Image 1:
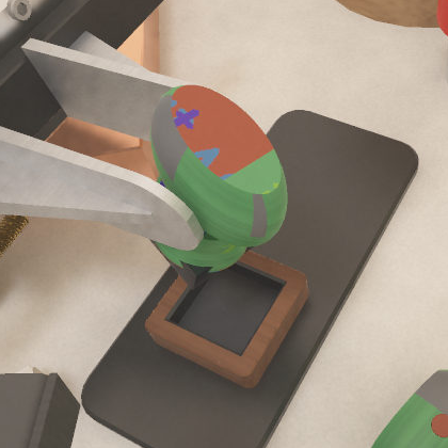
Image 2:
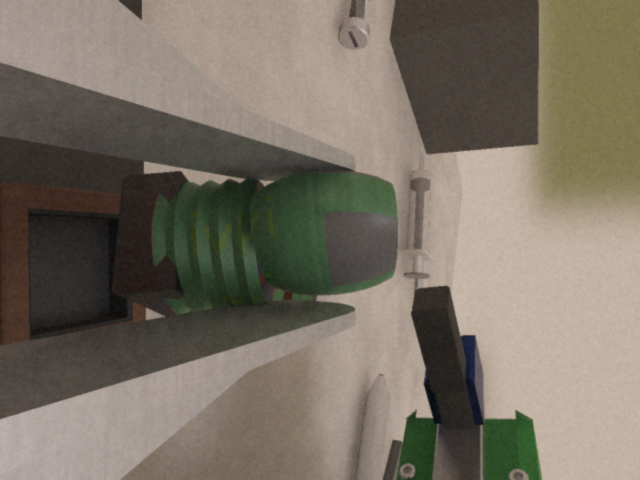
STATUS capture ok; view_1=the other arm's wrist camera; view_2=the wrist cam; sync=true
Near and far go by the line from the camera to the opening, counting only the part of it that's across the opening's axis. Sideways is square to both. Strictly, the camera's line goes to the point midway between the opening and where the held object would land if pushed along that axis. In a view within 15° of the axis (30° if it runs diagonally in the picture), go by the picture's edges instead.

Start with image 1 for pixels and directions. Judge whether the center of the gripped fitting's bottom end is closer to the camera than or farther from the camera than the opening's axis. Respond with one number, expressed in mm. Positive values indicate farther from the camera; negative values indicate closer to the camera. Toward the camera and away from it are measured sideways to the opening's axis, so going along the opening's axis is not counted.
+6
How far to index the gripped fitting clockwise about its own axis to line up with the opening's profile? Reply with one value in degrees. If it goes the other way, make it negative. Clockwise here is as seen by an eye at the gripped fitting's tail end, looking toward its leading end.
-18
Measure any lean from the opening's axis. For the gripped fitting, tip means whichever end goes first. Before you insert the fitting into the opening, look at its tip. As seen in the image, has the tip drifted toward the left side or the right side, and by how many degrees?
The left side, 16 degrees
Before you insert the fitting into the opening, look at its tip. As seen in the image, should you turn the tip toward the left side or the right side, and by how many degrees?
The right side, 16 degrees
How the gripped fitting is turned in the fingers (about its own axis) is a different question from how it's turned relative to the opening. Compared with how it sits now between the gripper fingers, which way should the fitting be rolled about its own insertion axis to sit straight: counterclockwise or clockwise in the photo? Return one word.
counterclockwise
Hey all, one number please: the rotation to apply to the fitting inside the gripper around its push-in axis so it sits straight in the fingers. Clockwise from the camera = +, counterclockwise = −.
-19°
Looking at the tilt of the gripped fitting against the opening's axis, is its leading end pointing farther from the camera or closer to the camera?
farther
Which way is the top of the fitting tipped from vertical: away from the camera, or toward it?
toward
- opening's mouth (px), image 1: (226, 300)
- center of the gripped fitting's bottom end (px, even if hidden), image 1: (198, 238)
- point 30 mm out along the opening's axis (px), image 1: (195, 228)
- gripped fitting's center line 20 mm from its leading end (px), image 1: (210, 193)
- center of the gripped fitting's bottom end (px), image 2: (142, 251)
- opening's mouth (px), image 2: (86, 270)
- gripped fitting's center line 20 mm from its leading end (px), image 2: (270, 242)
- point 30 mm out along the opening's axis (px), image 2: (224, 272)
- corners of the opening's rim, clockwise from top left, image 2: (32, 212), (128, 218), (130, 317), (33, 336)
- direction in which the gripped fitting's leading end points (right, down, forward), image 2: [-1.00, 0.07, 0.04]
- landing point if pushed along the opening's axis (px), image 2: (60, 252)
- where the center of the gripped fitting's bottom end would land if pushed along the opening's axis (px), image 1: (216, 281)
